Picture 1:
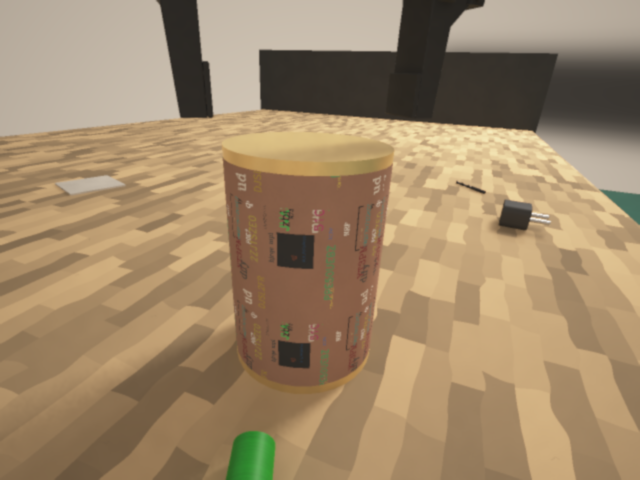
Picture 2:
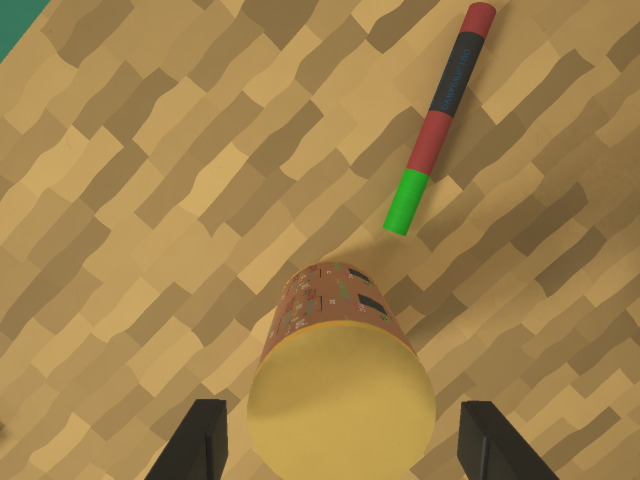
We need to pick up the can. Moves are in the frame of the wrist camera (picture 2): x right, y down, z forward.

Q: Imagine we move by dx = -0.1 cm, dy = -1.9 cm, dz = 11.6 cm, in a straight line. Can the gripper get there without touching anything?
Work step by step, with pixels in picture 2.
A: Path of the gripper's tip: [343, 428] to [331, 309]
Height above the table: 12.2 cm to 0.4 cm
After 10.9 cm, the body of the gripper hits the can at [434, 422].
Answer: No.

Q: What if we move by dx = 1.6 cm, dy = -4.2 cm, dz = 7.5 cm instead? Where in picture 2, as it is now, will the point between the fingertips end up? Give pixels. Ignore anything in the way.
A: [362, 283]

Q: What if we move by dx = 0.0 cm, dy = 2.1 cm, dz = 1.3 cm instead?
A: [341, 462]

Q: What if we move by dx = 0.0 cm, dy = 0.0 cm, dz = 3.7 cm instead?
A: [338, 384]

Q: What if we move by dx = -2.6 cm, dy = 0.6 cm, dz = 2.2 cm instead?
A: [278, 413]

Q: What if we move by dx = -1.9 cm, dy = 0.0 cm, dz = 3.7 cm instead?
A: [296, 384]

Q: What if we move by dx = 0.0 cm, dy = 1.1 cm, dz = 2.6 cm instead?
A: [339, 420]

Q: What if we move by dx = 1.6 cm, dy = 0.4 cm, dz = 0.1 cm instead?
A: [387, 437]
